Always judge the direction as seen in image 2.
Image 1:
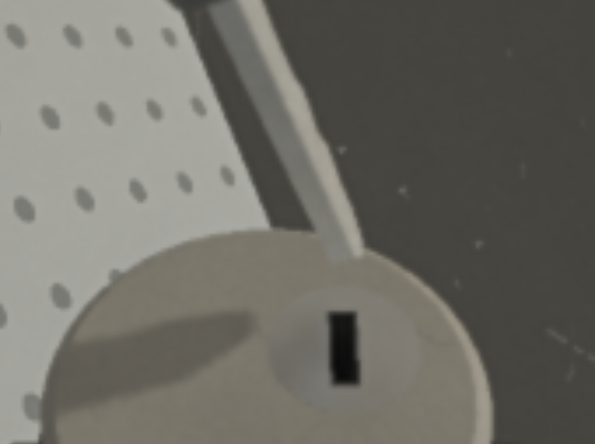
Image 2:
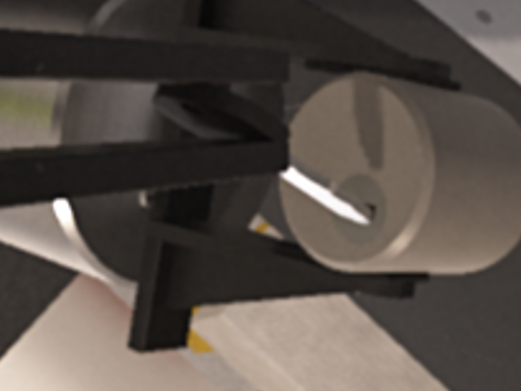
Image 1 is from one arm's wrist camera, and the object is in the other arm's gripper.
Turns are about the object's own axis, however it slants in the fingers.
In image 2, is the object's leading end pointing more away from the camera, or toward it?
Away
